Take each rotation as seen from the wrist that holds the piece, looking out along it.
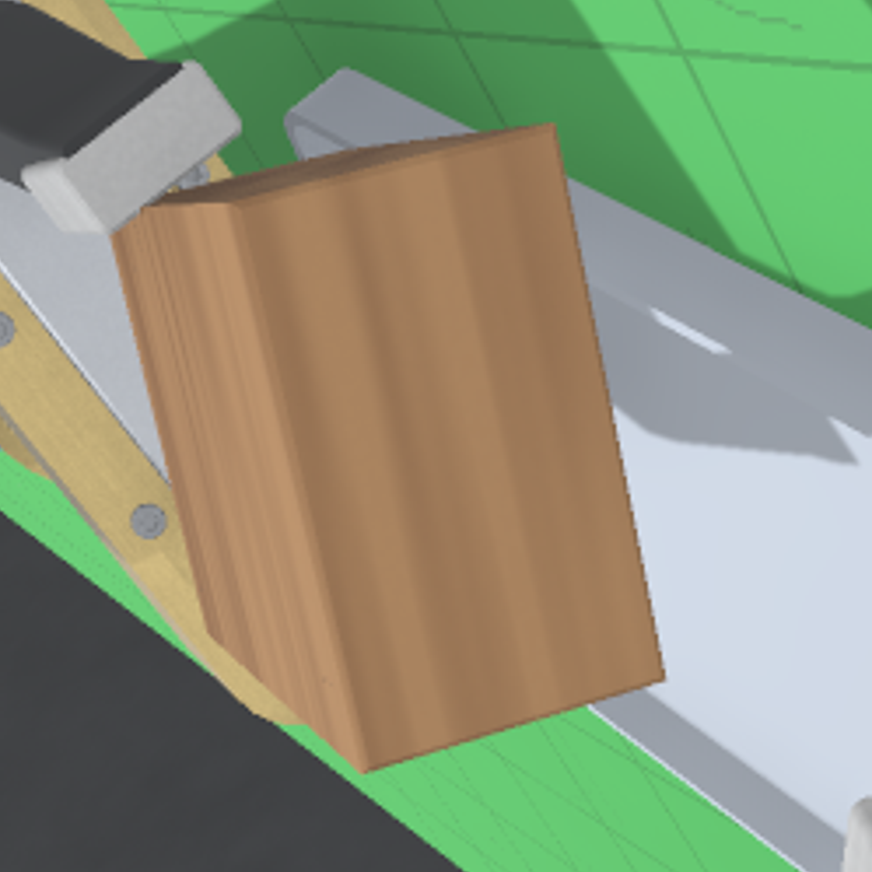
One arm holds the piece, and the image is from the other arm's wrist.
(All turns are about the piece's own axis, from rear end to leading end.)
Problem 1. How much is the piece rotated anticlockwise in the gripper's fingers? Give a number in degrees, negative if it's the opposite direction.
24
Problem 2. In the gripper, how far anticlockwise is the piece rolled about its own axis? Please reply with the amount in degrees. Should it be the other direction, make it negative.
24
